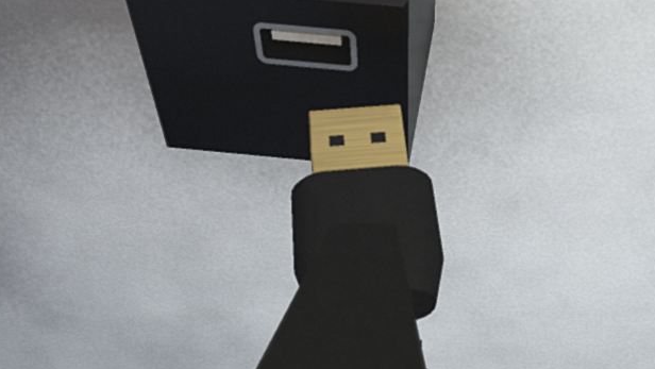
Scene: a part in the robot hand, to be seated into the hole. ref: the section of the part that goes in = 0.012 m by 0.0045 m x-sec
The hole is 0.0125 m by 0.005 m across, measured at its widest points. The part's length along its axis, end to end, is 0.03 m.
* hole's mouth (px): [305, 47]
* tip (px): [355, 118]
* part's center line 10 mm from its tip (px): [361, 176]
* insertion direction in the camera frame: [0.10, -0.76, 0.64]
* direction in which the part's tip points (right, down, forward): [-0.13, -0.83, 0.55]
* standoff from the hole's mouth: 10.0 mm
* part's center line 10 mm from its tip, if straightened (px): [342, 170]
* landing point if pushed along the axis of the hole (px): [367, 72]
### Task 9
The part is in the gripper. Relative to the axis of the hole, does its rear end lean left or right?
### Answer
right
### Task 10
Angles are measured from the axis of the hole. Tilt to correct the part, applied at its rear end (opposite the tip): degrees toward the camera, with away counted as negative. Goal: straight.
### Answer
2°
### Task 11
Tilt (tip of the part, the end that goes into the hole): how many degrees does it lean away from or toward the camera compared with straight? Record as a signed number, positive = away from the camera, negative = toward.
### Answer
-2°
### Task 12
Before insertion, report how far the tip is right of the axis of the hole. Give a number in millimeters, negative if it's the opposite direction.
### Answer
+9.0
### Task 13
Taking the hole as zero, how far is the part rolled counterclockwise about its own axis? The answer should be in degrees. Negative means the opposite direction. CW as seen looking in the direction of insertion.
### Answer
+1
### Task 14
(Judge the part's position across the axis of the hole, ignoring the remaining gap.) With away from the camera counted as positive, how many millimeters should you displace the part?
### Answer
-0.8 mm
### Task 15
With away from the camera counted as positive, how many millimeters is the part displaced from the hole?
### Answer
0.8 mm
